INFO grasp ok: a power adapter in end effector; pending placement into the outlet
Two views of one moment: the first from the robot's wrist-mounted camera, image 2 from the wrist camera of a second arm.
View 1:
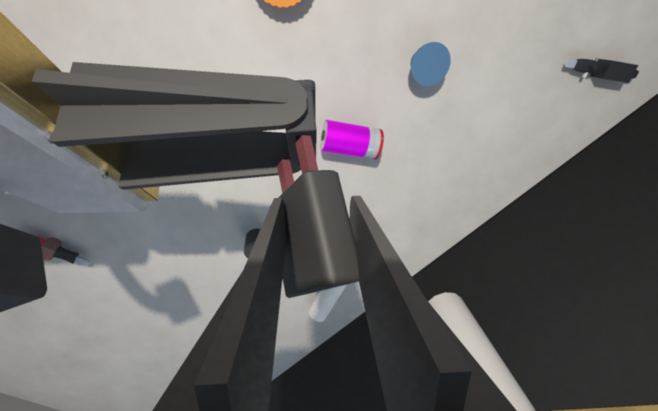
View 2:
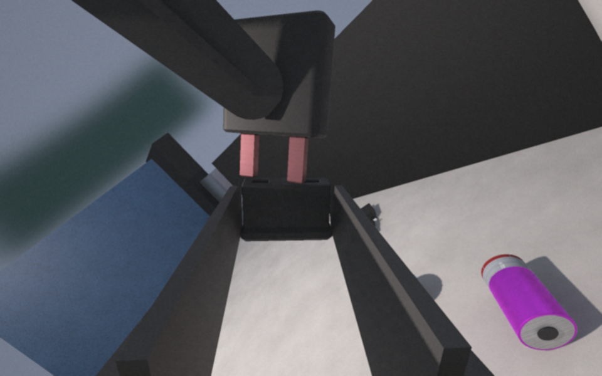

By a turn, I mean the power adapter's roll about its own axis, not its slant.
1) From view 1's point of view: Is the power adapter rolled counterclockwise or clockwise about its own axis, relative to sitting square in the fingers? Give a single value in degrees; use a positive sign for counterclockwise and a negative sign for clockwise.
-27
